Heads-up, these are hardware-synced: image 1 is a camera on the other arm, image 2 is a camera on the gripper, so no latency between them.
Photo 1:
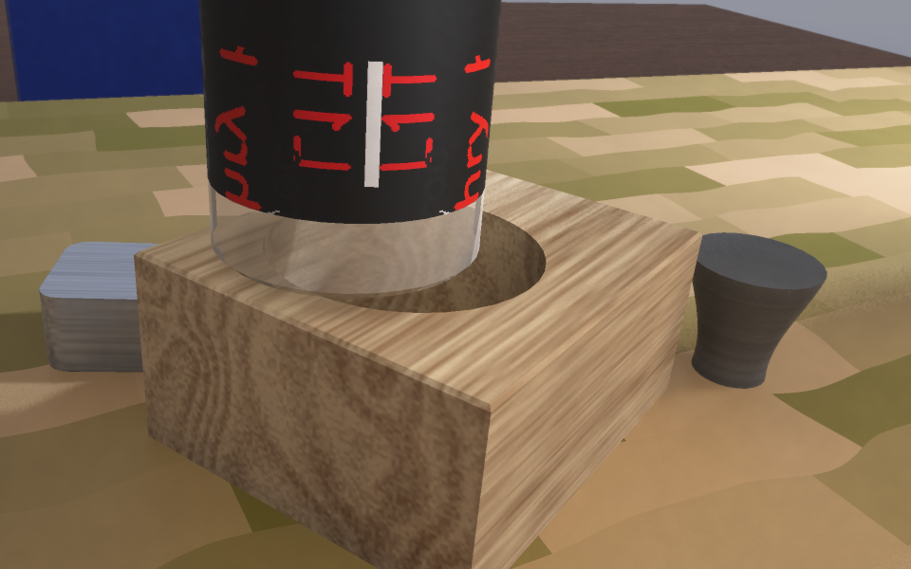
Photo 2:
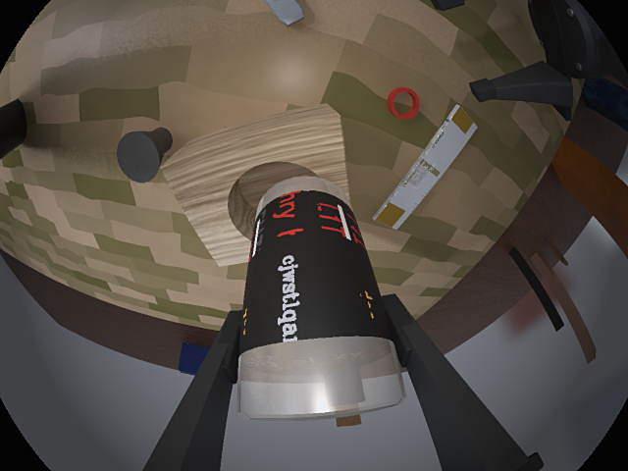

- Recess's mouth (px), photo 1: (406, 246)
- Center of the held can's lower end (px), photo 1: (347, 245)
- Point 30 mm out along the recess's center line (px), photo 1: (414, 131)
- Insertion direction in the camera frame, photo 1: [-0.09, 0.89, 0.44]
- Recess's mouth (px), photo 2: (279, 210)
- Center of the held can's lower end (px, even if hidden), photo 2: (304, 216)
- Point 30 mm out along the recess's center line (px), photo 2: (278, 241)
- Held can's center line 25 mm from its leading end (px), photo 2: (306, 243)
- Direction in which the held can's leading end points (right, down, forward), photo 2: [-0.08, -0.69, 0.72]
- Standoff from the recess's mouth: 3.2 mm
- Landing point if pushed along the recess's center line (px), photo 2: (304, 213)
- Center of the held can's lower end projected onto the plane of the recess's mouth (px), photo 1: (347, 256)

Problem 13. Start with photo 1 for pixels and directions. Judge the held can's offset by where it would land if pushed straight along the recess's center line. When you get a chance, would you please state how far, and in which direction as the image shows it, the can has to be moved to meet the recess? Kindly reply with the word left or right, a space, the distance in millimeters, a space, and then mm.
right 14.4 mm

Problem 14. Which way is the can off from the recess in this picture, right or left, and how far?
Left, 14.4 mm

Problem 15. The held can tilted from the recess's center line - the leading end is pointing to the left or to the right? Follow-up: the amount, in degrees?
1 degree right

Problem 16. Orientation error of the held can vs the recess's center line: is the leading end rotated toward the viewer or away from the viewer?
Toward

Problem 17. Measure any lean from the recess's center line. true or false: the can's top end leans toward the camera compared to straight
false

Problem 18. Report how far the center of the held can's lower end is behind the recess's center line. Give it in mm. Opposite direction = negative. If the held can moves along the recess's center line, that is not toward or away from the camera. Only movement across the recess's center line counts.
-8.4

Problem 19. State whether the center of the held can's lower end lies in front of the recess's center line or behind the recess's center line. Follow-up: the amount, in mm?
8.4 mm in front
